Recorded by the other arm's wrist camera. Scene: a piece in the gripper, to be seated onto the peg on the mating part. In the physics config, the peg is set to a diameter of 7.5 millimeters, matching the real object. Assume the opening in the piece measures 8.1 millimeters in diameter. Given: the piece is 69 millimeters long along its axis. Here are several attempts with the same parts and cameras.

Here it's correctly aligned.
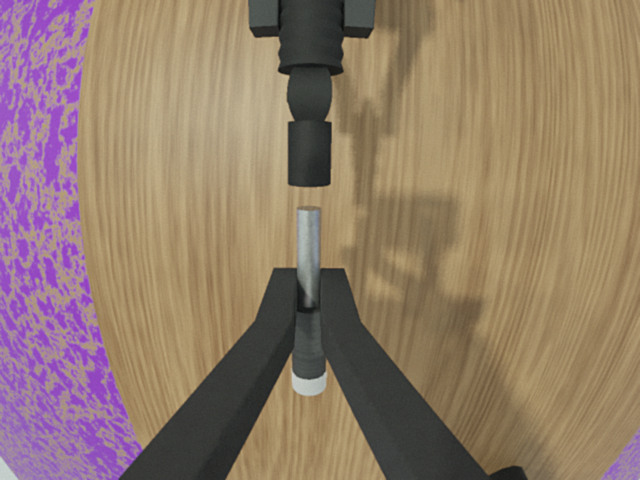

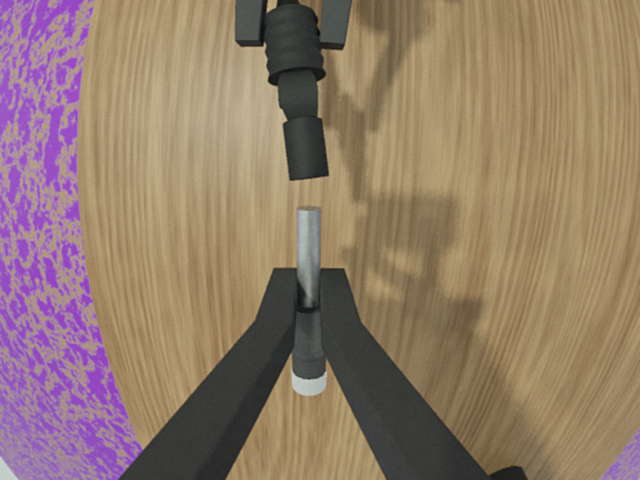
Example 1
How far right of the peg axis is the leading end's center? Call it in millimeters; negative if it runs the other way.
0.0
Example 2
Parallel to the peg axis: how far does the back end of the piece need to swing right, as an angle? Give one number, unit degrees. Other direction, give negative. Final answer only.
8
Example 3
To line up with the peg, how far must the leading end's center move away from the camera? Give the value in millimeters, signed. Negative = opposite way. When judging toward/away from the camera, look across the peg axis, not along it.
-6.7

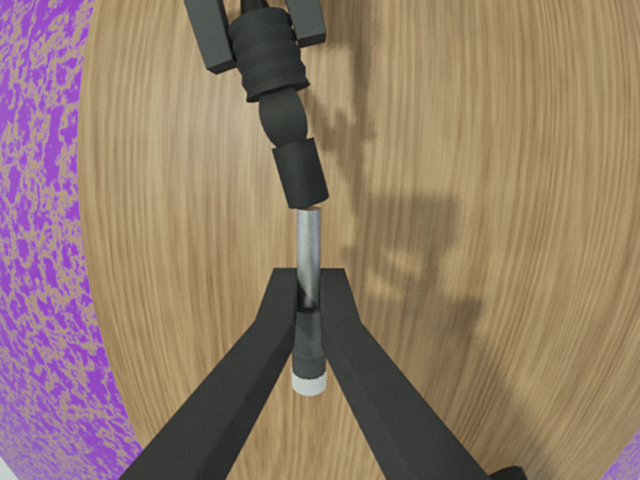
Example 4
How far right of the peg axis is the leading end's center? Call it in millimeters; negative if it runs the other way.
0.0
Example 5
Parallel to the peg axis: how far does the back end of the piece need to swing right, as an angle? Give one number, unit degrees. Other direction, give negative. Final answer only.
16
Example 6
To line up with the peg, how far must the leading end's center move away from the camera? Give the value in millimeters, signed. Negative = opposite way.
-0.2

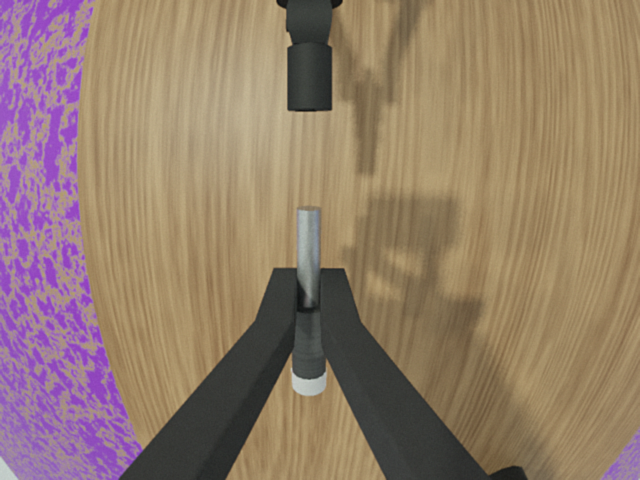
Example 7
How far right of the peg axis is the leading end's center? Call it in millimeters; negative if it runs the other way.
0.0
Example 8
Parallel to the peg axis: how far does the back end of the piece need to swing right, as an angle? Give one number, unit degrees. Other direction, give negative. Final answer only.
1
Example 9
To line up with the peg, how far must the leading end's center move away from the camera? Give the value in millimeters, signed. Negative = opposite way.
1.9

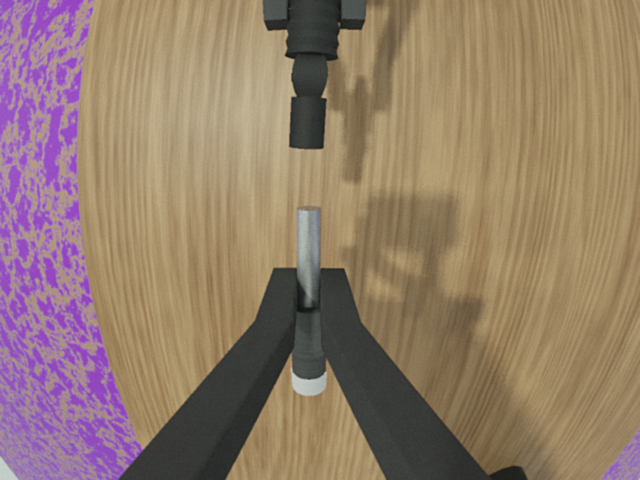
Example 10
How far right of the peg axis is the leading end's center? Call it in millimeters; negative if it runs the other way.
-1.1
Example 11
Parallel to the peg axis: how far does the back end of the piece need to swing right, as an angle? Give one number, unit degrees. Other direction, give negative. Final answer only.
-2
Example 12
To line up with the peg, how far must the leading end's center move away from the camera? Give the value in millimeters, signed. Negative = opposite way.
-23.5

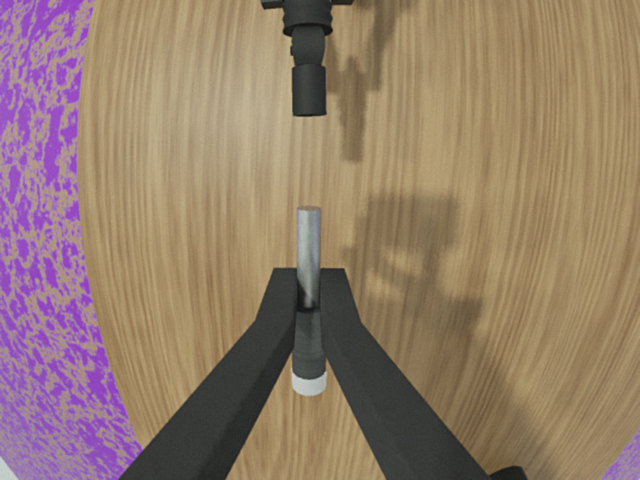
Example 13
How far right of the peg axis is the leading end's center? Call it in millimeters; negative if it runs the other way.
-0.1
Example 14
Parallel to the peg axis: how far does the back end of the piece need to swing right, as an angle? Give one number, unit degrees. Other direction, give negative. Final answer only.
2
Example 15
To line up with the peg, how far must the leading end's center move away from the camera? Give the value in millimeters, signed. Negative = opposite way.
-26.7

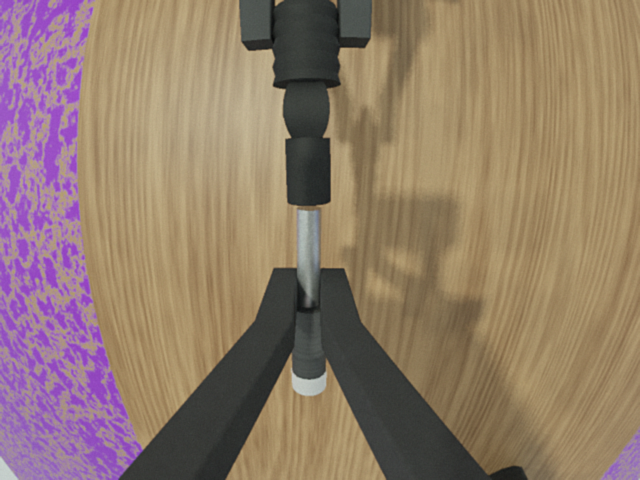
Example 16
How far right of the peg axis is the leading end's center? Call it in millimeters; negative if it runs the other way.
0.0
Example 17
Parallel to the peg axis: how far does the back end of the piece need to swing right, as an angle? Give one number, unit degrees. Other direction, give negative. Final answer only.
2
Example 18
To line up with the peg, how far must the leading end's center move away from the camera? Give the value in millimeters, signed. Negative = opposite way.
2.9

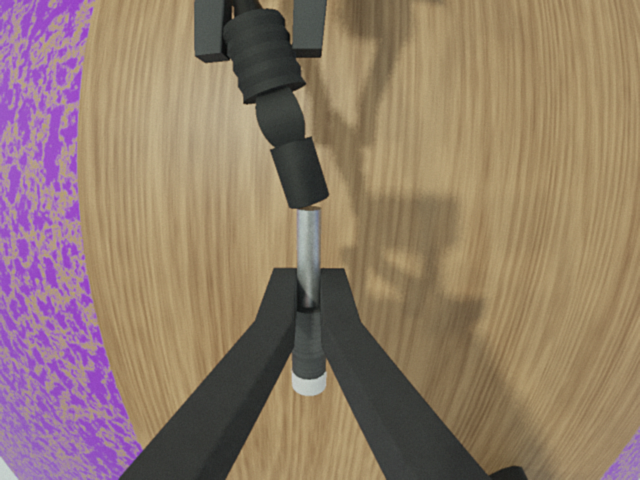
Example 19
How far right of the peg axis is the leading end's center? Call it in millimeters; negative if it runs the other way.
0.1
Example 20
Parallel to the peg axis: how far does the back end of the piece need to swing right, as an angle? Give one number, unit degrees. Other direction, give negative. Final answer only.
18
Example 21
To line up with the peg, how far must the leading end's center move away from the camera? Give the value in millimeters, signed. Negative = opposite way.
-0.1
